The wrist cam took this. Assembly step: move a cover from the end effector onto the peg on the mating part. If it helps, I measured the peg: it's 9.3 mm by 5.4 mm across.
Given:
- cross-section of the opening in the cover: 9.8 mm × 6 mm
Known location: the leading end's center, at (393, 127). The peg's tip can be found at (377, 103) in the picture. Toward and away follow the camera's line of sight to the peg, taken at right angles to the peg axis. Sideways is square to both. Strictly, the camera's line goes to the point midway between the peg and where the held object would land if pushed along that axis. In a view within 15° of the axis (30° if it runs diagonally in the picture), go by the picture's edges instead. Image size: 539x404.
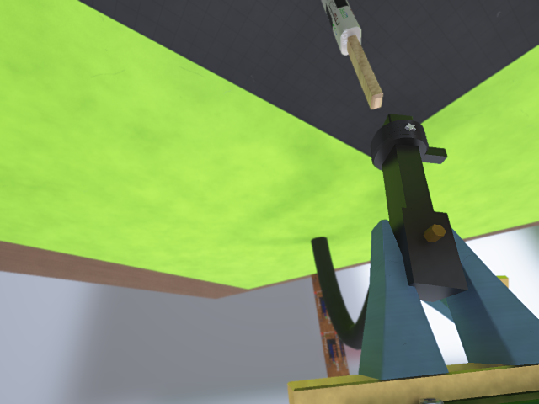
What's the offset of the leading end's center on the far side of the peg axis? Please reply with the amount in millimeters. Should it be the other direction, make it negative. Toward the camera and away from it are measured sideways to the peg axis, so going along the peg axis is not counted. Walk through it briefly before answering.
Leading end at (393, 127), peg at (377, 103)
Gap along the axis ≈ 20.5 mm
Pushed straight on, it lands at (380, 98)
Its miss has a component of 3.0 px to the near side
Scale that way ≈ 1.37 px/mm
Offset = 3.0 / 1.37 = 2.2 mm
Final answer: -2.2
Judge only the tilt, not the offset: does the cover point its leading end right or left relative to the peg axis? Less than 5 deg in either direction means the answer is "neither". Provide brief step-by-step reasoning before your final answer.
Leading end at (393, 127)
50 mm back along its center line: (410, 220)
If it were straight, that would be at (436, 223)
The difference has a component of 22.3 px left
At about 3.07 px/mm, that's 22.3 / 3.07 = 7.3 mm
Its rear end leans asin(7.3 / 50) = 8° that way, so its leading end points right
Final answer: Right
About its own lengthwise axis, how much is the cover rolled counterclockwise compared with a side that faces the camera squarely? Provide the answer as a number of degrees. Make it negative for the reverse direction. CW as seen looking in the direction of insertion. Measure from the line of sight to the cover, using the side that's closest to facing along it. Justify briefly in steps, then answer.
Across its leading end, its midline runs from (382, 125) to (405, 128)
Square to the camera, that would run from (381, 130) to (406, 123)
So it's rolled about 30° clockwise
Final answer: -30
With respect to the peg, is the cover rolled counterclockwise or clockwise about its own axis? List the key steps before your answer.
Across its leading end, its midline runs from (382, 125) to (405, 128)
Matched to the peg, that would run from (381, 128) to (406, 125)
So it's rolled about 16° clockwise
Final answer: Clockwise
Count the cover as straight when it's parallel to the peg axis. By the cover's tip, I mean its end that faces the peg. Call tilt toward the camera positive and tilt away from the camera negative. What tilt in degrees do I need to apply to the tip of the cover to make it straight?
+9°
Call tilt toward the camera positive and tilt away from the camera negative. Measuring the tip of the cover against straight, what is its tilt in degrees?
-9°
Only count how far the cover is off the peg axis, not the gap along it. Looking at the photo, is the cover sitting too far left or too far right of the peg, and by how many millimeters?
Too far right, 2.3 mm
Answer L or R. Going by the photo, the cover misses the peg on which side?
R
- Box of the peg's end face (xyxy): [372, 96, 382, 109]
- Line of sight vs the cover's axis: 44 deg
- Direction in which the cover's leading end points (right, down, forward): [0.13, -0.84, 0.53]
